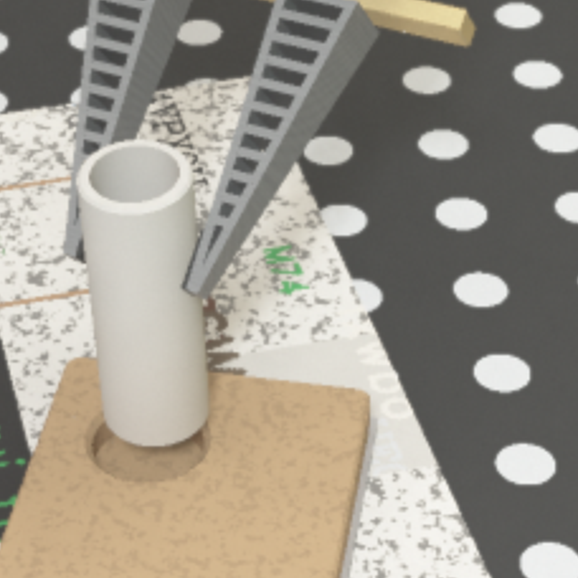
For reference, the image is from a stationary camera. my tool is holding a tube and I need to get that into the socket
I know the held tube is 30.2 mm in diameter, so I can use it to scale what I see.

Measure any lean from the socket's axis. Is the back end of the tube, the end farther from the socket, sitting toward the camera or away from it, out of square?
Toward the camera
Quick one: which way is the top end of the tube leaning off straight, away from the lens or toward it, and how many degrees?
Toward the lens, 3°
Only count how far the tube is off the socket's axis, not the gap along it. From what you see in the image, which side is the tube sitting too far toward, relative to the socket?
The right
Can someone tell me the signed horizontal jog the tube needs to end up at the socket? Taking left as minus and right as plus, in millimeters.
-2.8 mm
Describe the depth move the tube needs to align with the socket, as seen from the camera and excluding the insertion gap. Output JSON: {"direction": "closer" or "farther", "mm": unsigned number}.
{"direction": "closer", "mm": 4.9}
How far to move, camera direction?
4.9 mm toward the camera.
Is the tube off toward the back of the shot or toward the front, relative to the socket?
Toward the back
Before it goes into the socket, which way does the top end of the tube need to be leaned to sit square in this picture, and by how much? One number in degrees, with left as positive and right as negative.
-2°
